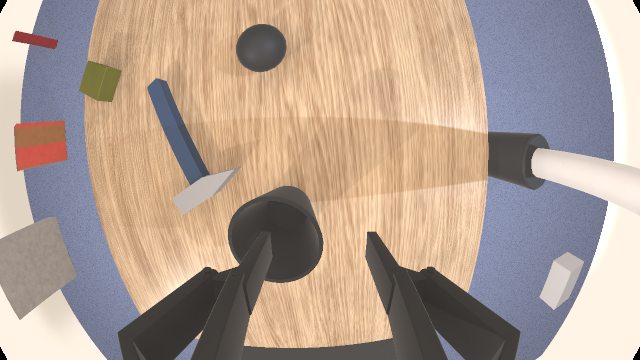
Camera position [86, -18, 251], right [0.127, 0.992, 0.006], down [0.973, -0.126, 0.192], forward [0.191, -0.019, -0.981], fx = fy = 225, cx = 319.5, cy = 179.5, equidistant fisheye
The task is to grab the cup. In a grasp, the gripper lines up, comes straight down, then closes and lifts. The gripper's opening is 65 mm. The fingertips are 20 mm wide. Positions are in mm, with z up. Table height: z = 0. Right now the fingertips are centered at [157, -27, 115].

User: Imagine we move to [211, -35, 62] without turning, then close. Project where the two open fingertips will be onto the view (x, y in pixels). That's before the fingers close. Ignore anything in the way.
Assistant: [285, 268] and [350, 268]

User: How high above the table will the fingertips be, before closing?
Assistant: 62 mm

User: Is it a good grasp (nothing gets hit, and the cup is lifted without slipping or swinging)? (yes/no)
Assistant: no
